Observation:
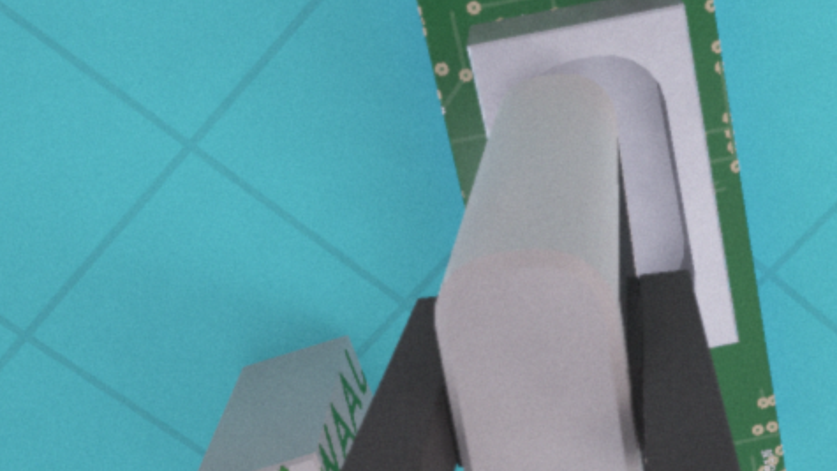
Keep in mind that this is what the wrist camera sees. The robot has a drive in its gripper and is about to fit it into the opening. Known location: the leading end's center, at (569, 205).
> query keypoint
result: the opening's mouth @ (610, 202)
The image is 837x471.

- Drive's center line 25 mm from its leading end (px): (560, 301)
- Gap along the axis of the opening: 1.4 mm
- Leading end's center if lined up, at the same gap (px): (610, 207)
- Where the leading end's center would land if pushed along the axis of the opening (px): (569, 201)
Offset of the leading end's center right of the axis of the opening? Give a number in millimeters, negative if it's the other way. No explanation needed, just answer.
-5.8
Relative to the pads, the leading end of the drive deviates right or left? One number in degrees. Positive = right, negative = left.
0
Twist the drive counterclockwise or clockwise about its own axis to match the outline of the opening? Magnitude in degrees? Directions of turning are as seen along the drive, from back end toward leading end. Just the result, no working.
3° counterclockwise
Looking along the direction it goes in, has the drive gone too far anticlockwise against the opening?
No
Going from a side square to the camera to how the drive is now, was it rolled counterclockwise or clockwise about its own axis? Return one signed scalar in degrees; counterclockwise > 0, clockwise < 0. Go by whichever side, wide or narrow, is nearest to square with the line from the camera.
+13
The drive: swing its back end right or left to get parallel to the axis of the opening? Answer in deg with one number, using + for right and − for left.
+6
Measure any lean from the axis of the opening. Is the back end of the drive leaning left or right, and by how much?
Left, 6°
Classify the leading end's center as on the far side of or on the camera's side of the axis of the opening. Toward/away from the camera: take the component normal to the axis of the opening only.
Camera's side
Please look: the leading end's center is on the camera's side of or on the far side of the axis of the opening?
Camera's side
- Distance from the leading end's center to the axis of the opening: 5.9 mm
